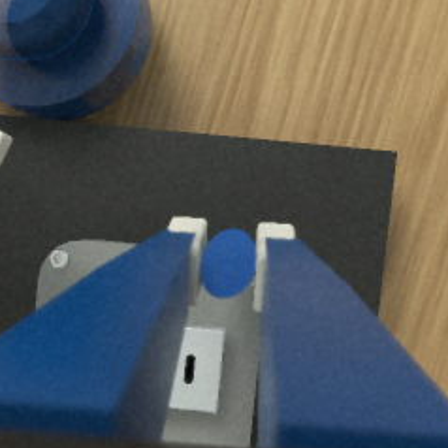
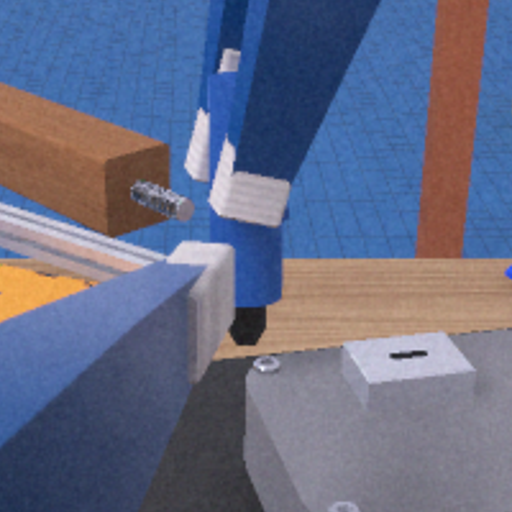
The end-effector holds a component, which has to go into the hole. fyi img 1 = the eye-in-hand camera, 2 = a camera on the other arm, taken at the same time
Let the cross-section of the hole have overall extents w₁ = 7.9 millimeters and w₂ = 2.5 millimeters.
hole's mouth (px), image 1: (189, 369)
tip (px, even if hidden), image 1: (231, 256)
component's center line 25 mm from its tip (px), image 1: (230, 259)
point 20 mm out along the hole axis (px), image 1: (182, 384)
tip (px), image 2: (246, 343)
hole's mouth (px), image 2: (408, 354)
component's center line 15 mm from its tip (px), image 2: (246, 271)
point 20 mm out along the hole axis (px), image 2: (416, 259)
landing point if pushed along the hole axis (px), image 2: (245, 352)
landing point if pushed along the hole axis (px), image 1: (231, 256)
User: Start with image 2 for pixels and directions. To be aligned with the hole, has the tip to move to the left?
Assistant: no
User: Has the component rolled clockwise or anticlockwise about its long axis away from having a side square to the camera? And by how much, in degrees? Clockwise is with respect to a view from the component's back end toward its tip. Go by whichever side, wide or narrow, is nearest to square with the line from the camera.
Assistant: Hard to tell from this view: probably between 8 deg clockwise and 22 deg anticlockwise. I'd look again from closer, or from another side.
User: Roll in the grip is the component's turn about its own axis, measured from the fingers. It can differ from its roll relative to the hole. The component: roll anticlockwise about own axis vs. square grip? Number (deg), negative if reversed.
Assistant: -16
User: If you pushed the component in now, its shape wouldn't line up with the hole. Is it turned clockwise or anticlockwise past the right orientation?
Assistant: It's turned clockwise past it.
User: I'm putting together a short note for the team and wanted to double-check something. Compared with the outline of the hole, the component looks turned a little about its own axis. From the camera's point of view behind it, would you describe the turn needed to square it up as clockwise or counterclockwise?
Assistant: Counterclockwise
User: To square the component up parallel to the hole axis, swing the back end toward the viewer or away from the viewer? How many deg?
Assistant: 1 deg toward
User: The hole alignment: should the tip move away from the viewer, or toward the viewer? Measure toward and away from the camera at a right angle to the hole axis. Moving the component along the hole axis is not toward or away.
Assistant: away
